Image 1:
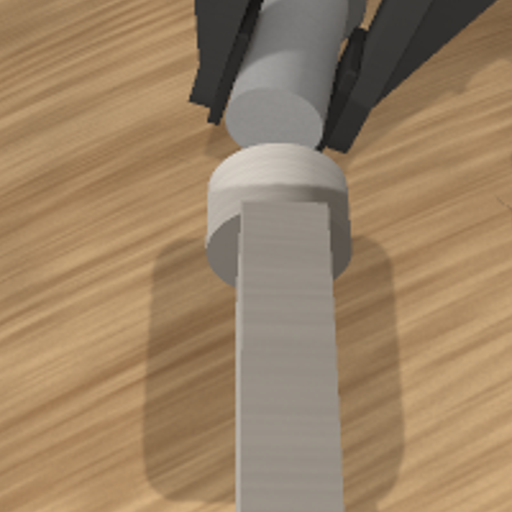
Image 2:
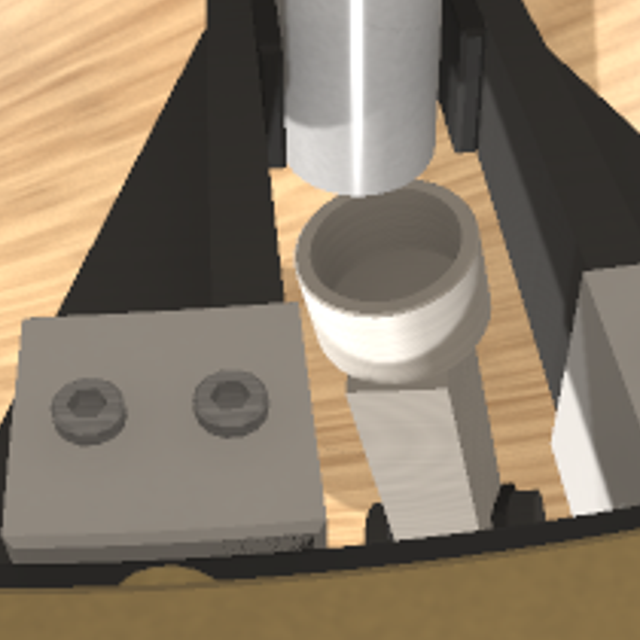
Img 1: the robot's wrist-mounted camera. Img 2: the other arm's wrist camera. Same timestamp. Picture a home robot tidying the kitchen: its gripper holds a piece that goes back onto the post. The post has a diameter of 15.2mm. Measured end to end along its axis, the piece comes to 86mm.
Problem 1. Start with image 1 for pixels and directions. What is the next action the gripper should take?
Swing the piece's tail end 10° to the left, pivoting on its leading end. Move the piece 3 mm to the left and 1 mm away from the viewer. Then guide it straight on.
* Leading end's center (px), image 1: (277, 189)
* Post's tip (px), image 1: (273, 124)
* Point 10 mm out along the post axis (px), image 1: (262, 169)
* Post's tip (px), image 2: (358, 141)
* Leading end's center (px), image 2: (385, 242)
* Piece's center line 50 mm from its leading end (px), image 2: (445, 482)
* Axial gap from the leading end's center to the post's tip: 14 mm
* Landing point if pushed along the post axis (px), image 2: (387, 146)
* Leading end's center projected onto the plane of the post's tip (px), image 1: (292, 126)
